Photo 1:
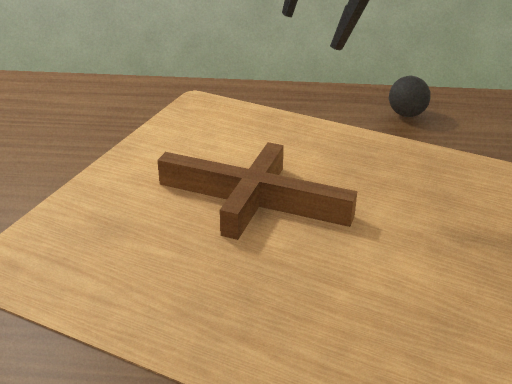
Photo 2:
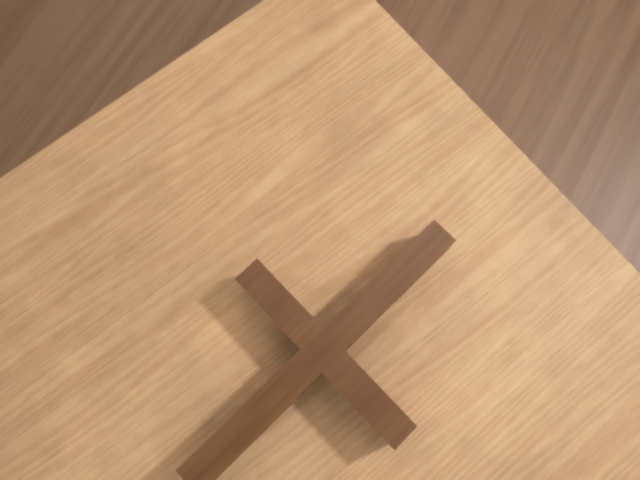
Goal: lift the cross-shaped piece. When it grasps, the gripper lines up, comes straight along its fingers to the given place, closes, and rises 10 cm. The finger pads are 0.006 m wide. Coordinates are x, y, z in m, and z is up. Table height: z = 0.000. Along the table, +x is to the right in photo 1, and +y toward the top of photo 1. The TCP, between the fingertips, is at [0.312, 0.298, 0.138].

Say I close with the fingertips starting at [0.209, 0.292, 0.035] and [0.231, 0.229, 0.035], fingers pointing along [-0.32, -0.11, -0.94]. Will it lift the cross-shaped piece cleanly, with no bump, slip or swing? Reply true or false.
false
